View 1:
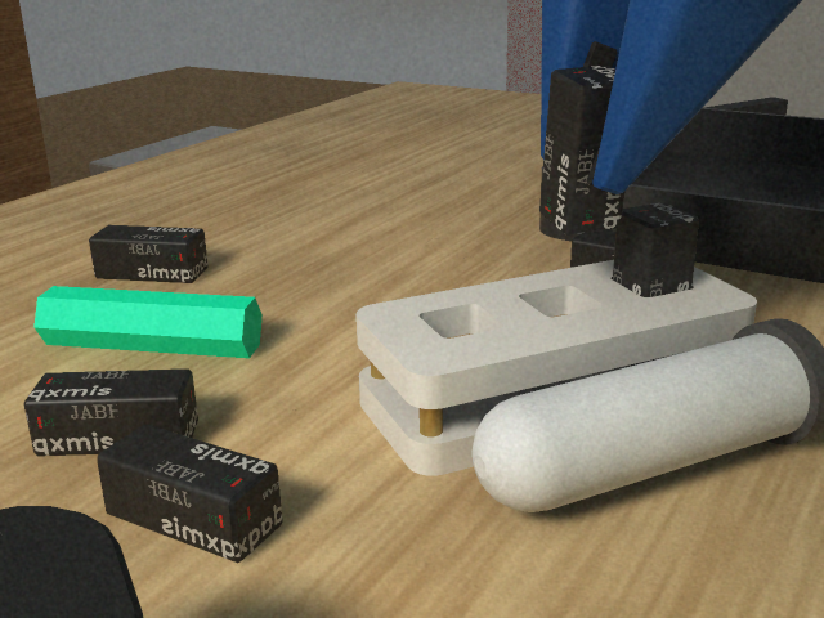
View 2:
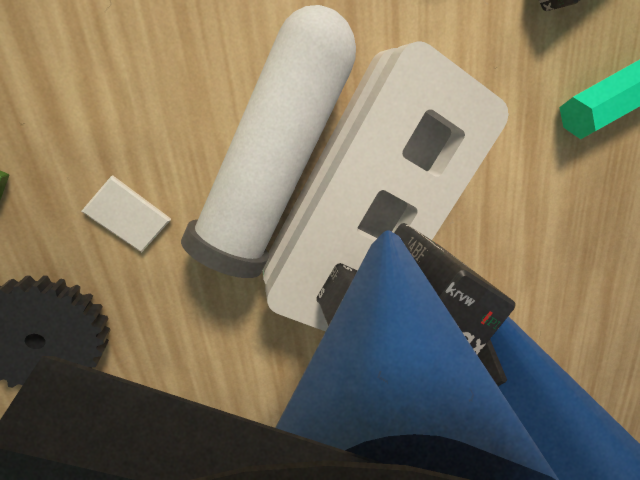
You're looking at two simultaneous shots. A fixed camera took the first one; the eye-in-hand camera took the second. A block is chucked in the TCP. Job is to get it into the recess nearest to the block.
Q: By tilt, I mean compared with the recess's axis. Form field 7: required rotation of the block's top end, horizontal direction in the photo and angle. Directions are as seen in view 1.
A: Left, 3°
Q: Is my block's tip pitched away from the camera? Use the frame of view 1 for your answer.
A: Yes.
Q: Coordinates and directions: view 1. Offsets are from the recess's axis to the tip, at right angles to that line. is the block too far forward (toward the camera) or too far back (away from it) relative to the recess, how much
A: too far back, 2.5 mm
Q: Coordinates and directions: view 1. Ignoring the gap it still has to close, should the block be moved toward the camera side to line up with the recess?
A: Yes
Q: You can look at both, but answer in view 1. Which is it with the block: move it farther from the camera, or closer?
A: Move it closer to the camera, 2.5 mm.
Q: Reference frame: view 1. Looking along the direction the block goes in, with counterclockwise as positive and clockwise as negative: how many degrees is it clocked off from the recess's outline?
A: -4°
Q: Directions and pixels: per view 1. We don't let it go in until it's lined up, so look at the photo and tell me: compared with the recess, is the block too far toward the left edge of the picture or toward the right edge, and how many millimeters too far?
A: Toward the right edge, 3.4 mm
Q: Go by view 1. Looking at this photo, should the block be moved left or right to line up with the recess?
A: It should be moved left.
